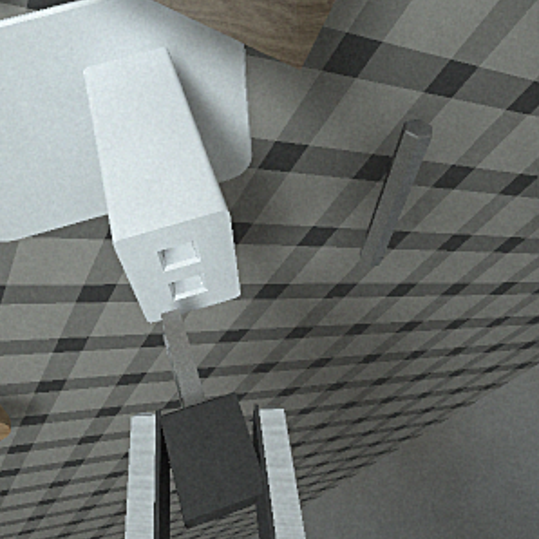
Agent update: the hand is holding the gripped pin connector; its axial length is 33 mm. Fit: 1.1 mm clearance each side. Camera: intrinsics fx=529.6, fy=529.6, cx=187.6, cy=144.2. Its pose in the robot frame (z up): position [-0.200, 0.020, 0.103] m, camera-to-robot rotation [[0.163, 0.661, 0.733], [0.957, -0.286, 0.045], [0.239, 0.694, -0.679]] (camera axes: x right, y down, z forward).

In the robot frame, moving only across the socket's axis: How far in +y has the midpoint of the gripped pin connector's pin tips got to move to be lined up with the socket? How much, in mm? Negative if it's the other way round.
6

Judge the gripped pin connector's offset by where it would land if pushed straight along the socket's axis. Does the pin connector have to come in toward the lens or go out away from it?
in

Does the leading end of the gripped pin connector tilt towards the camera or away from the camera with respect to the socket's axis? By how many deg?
towards, 7°

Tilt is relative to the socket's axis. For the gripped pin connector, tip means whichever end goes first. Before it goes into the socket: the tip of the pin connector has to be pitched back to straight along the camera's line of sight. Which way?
Away from the lens

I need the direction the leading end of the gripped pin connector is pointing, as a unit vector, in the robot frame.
[-0.12, -0.03, -0.99]

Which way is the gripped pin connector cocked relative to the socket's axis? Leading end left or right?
left

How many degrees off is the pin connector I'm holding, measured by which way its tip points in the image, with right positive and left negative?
-2°

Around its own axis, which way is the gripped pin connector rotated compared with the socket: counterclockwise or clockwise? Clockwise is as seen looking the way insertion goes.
clockwise

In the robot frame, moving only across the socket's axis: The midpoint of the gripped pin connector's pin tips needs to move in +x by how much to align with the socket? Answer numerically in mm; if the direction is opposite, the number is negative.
-11

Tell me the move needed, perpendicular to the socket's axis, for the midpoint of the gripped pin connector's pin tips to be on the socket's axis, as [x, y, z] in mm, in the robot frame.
[-10.8, 5.7, 0.0]

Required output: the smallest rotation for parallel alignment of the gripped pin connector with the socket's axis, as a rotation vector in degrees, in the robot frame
[2, -7, 0]
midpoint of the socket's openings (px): (184, 272)
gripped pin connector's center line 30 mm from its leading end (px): (218, 495)
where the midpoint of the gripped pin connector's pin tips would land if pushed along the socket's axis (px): (166, 306)
